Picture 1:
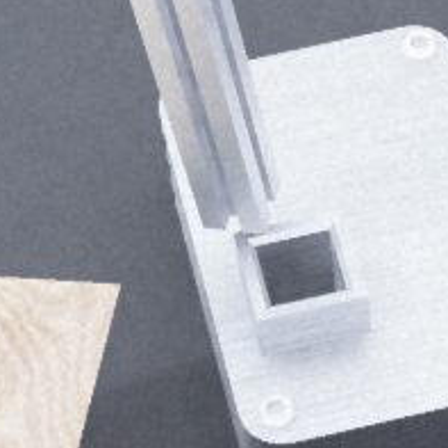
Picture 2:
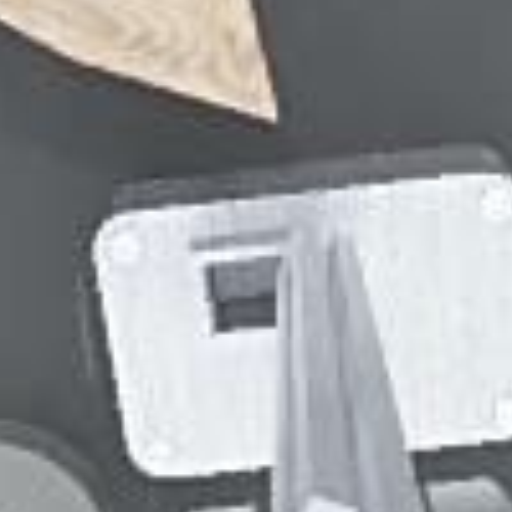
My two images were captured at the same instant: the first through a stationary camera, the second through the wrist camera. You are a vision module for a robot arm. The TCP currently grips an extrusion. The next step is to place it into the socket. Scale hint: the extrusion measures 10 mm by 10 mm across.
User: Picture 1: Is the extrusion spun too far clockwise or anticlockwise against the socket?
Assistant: clockwise

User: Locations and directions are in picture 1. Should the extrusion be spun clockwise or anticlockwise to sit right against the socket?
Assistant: anticlockwise

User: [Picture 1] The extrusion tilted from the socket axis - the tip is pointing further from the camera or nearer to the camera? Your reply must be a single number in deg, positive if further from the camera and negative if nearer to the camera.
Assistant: 1

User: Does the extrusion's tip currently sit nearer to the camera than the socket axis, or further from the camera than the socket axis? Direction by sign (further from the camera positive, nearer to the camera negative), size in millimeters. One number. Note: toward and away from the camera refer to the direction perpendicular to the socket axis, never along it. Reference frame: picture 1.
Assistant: 11.5

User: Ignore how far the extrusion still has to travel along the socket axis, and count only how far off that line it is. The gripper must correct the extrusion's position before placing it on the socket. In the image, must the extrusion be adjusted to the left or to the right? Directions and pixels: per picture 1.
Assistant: To the right

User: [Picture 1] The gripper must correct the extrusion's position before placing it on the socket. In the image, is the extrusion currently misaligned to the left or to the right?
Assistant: To the left

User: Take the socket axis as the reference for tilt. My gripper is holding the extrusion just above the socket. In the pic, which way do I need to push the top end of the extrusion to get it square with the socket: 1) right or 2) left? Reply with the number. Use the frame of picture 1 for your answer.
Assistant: 1

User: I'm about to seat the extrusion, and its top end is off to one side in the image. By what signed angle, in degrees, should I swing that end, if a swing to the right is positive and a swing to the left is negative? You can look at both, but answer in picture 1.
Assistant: 5°
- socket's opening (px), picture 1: x=300, y=264
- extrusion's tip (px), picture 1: x=242, y=205
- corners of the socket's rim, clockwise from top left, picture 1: x=253, y=242, x=329, y=225, x=346, y=286, x=270, y=303
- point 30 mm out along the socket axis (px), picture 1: x=284, y=136
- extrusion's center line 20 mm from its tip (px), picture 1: x=217, y=123
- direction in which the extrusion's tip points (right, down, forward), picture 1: [0.12, 0.46, 0.88]
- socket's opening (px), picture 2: x=246, y=297
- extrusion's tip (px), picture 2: x=315, y=255
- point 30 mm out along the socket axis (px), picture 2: x=244, y=357
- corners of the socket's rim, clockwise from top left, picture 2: x=206, y=267, x=277, y=259, x=285, y=327, x=216, y=335
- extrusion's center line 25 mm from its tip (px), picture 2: x=318, y=286
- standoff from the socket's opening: 1.4 mm
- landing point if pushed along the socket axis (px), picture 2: x=315, y=253
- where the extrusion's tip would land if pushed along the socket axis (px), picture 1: x=242, y=210
